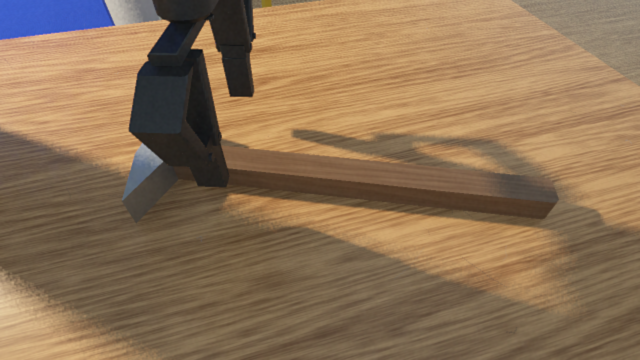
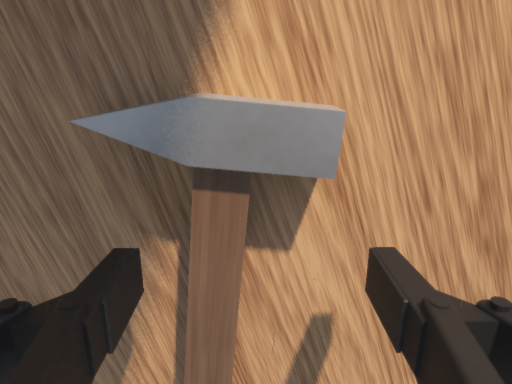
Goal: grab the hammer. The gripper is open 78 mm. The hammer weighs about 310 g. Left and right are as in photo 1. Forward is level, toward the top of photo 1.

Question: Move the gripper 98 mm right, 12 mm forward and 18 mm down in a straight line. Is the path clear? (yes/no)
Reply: no
